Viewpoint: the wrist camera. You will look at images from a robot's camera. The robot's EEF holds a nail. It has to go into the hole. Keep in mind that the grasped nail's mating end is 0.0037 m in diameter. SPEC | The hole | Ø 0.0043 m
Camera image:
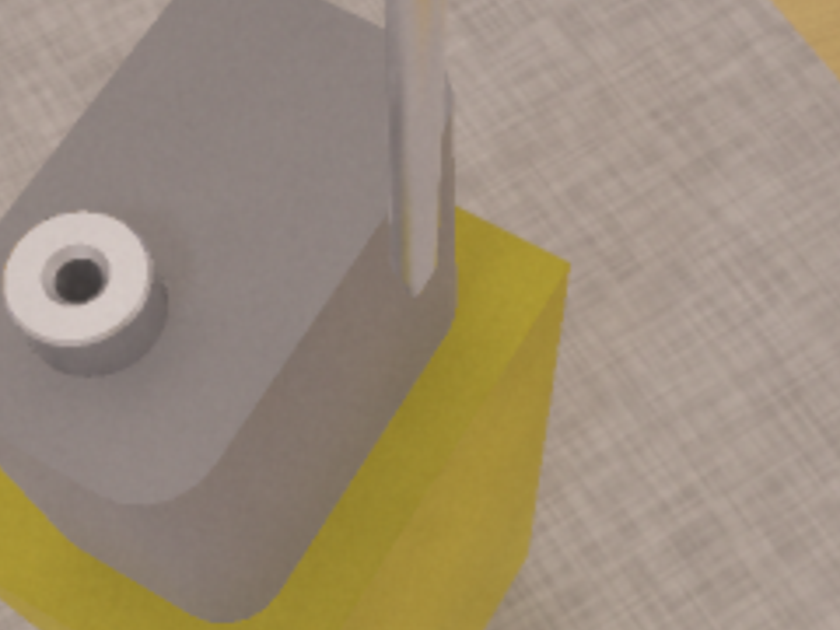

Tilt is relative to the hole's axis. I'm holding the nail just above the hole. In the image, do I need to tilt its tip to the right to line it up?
Yes
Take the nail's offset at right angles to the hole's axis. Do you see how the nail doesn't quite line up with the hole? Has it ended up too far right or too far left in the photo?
It's ended up too far right.
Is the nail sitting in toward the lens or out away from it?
in
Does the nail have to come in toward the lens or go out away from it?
out
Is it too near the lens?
Yes
